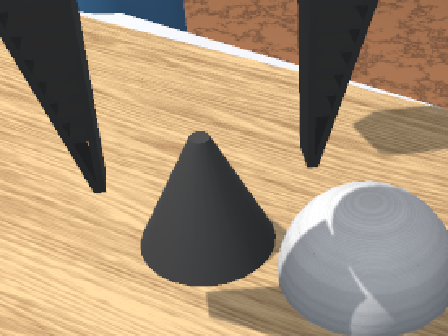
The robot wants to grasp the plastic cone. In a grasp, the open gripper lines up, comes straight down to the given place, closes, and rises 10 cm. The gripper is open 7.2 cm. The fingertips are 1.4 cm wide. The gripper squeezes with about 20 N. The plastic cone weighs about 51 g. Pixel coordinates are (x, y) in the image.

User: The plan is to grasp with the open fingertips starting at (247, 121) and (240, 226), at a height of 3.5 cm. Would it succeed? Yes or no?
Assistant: No
